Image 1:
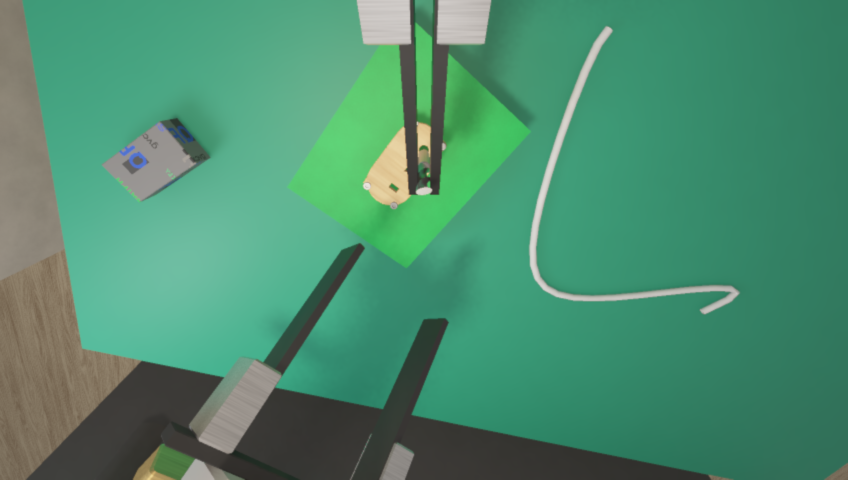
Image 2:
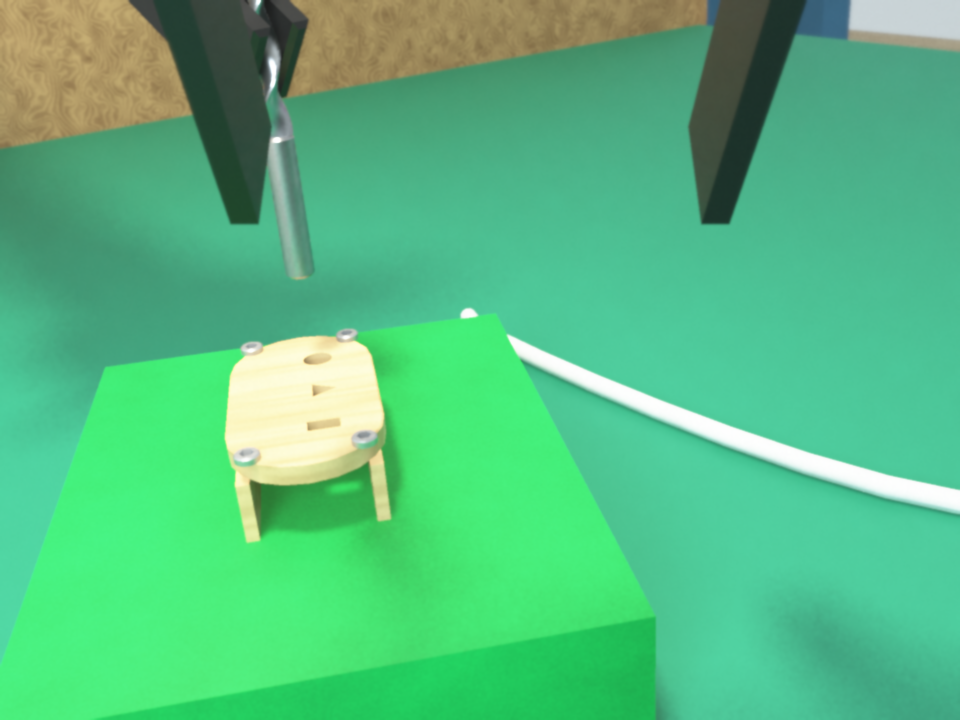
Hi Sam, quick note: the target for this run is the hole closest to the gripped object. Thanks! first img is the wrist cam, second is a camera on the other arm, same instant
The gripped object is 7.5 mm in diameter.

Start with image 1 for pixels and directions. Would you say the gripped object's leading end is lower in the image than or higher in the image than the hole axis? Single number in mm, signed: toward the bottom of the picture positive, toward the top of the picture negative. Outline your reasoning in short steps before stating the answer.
Leading end at [424, 154], hole at [423, 150]
Gap along the axis ≈ 23.6 mm
Pushed straight in, it lands at [423, 148]
Its miss has a component of 2.0 px toward the top of the picture
Scale that way ≈ 1.36 px/mm
Offset = 2.0 / 1.36 = 1.5 mm
So: -1.5
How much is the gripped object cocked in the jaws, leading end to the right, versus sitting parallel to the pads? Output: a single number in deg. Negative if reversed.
0
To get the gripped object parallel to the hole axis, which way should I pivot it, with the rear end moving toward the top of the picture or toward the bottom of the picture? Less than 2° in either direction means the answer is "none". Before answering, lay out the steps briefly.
Leading end at [424, 154]
50 mm back along its center line: [424, 174]
If it were straight, that would be at [424, 174]
The difference has a component of 0.3 px toward the top of the picture
At about 1.78 px/mm, that's 0.3 / 1.78 = 0.2 mm
Its rear end leans asin(0.2 / 50) = 0° that way
So: none
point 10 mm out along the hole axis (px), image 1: [423, 152]
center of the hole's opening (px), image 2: [317, 358]
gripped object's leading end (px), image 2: [300, 274]
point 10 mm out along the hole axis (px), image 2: [312, 324]
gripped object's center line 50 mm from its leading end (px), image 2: [268, 77]
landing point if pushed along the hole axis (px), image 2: [313, 357]
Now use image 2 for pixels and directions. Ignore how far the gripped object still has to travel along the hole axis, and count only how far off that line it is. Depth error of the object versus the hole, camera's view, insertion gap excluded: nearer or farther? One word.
farther
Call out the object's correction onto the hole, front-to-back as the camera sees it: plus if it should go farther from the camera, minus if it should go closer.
-1.1 mm
